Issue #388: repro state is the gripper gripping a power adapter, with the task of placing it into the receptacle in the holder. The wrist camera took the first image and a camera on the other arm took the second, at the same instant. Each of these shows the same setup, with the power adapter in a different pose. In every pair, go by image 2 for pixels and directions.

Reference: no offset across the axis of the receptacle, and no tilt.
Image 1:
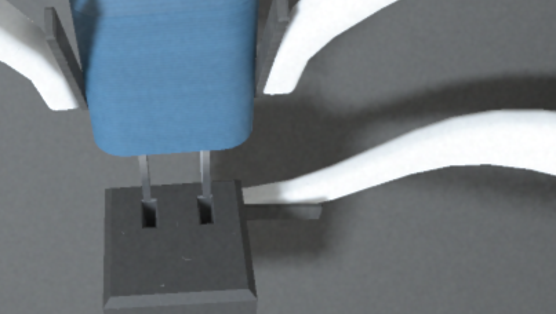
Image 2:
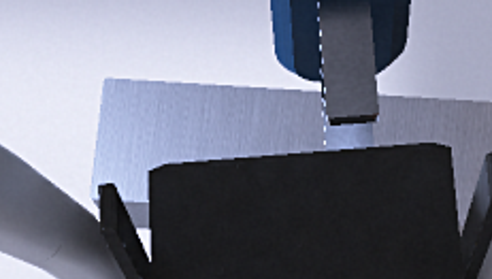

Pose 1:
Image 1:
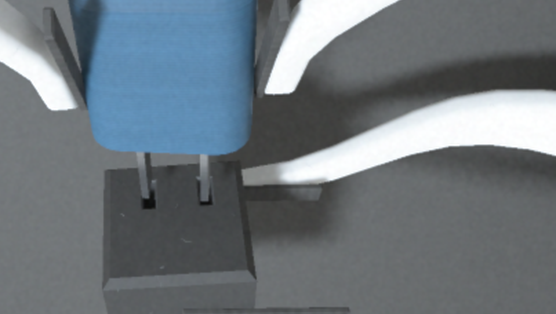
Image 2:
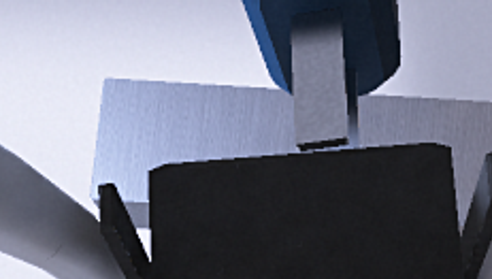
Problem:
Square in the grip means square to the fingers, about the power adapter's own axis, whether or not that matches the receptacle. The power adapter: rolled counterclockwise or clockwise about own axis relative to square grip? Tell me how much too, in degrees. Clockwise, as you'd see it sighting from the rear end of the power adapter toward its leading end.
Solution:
clockwise, 9°
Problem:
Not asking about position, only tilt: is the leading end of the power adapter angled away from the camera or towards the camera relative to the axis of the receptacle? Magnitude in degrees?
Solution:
0°
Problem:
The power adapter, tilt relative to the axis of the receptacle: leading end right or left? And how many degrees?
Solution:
left, 2°

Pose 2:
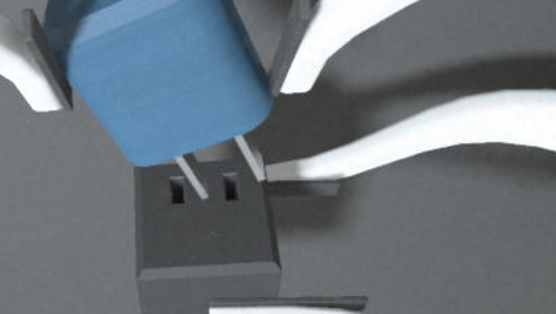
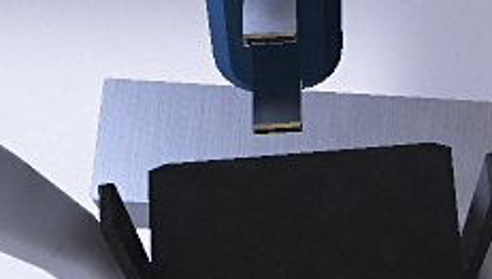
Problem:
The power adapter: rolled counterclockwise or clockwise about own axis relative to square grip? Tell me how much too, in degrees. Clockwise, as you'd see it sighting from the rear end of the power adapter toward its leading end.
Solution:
0°
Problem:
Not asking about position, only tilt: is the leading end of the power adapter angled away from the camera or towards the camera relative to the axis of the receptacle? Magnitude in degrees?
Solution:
towards, 22°
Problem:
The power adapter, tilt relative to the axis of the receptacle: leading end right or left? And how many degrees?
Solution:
left, 1°

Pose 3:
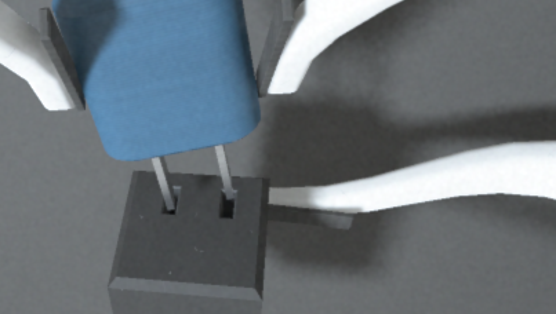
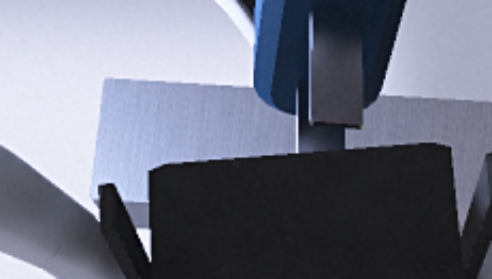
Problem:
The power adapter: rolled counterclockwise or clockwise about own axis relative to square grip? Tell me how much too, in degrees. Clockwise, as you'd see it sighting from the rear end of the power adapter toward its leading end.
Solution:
0°
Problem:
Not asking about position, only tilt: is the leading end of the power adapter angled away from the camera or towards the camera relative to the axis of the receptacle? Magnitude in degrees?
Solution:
towards, 10°
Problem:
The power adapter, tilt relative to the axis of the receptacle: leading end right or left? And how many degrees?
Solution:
left, 3°

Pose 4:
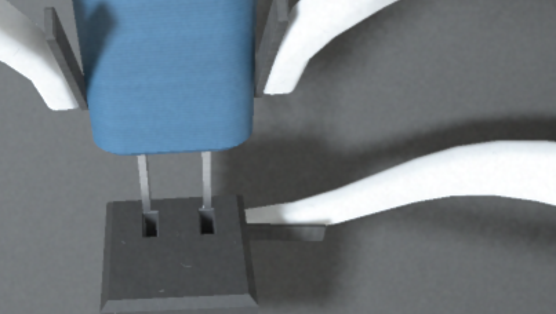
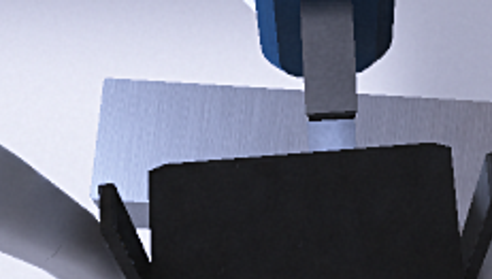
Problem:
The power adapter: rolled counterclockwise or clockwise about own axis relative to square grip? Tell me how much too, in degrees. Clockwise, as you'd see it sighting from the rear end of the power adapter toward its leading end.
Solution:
clockwise, 1°
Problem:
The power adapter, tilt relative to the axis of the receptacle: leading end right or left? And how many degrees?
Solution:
left, 1°
